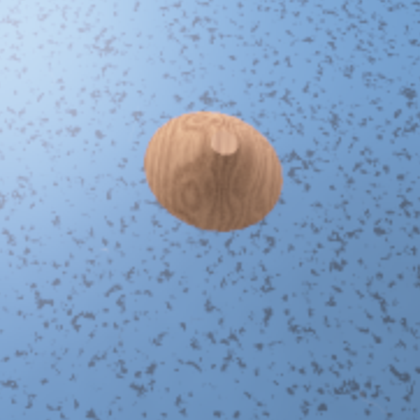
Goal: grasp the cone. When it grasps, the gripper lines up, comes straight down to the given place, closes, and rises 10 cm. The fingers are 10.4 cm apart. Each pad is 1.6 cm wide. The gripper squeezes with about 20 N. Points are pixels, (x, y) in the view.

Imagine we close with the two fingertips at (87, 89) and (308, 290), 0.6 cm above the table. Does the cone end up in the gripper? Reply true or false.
false
